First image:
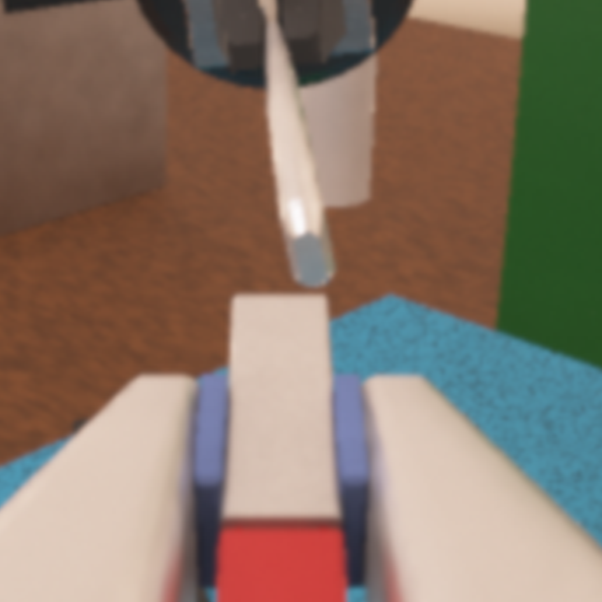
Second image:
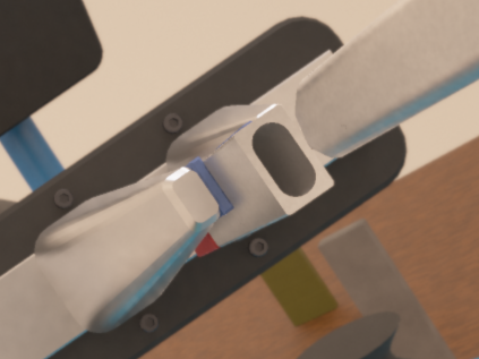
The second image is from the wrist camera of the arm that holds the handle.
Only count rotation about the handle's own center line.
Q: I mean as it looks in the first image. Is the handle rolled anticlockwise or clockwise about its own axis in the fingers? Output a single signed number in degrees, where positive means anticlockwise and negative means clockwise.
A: +5
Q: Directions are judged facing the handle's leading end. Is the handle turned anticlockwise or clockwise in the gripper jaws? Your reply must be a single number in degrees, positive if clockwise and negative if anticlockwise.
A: -5
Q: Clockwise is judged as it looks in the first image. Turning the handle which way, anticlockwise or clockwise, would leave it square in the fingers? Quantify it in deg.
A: 5° clockwise
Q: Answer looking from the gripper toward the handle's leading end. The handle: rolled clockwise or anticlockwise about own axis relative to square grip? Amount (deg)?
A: 5° clockwise
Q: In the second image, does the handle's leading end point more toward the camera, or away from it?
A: Away
